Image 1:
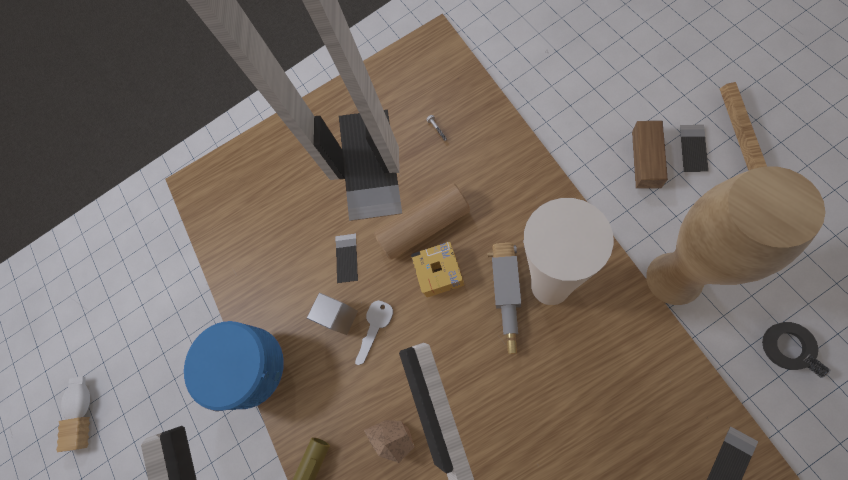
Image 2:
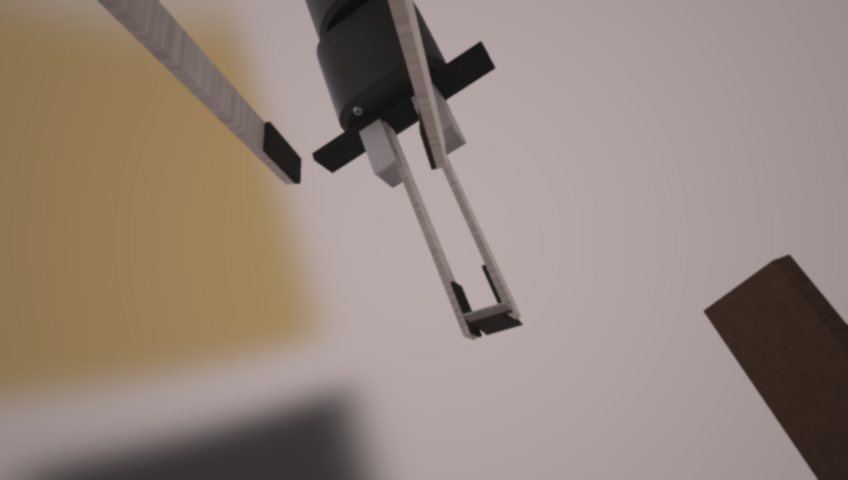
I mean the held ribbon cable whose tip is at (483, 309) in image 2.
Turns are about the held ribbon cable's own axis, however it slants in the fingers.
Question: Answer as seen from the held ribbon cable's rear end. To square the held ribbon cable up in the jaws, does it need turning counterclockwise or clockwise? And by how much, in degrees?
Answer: Clockwise, 8°

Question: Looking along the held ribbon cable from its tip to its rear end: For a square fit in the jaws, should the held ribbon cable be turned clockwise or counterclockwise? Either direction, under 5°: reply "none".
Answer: Counterclockwise

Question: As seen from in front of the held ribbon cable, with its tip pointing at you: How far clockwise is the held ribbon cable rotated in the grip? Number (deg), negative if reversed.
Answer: 8
